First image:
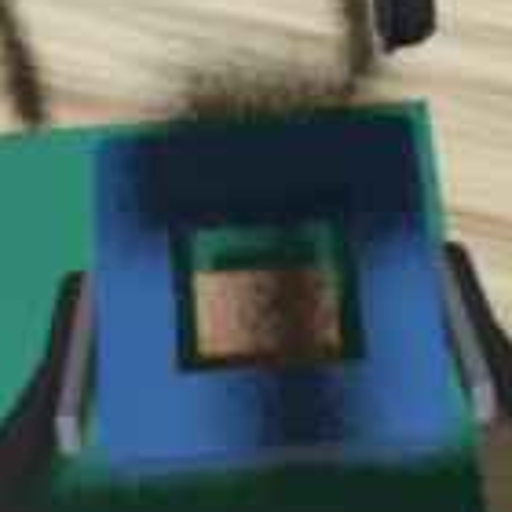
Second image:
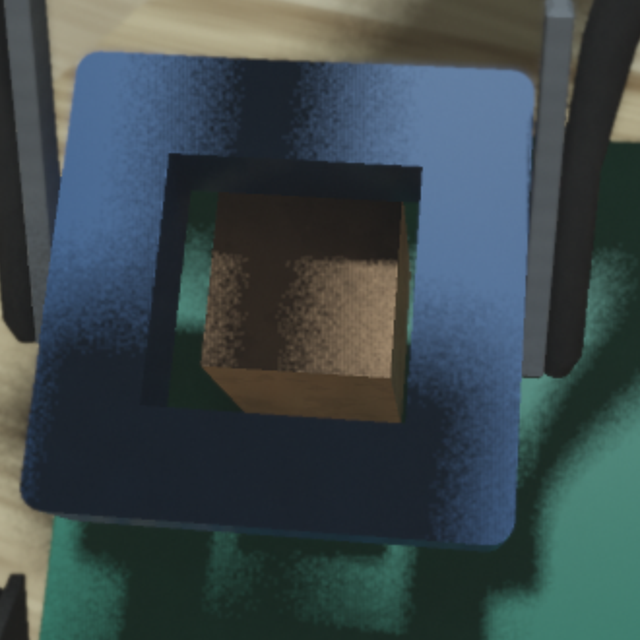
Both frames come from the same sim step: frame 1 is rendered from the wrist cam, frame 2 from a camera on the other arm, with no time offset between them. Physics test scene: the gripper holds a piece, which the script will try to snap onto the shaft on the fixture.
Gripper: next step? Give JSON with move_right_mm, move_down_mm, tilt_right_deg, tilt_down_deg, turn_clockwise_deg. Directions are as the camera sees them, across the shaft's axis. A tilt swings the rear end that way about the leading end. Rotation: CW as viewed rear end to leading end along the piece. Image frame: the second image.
{"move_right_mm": 0.4, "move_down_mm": -3.1, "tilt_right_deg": 0, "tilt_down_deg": 0, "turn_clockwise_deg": 0}
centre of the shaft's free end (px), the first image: (268, 334)
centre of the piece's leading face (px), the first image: (266, 306)
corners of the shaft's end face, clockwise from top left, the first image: (195, 275), (329, 264), (343, 396), (203, 407)
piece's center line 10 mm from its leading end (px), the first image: (264, 278)
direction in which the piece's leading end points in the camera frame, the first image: [0.03, 0.40, 0.91]
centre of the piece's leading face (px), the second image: (296, 311)
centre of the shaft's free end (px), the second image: (302, 279)
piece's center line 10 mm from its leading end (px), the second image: (284, 285)
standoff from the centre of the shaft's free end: 1.2 mm
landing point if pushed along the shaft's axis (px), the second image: (298, 314)
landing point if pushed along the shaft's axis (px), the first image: (267, 309)
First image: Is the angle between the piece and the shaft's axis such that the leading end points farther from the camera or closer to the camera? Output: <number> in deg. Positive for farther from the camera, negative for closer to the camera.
0
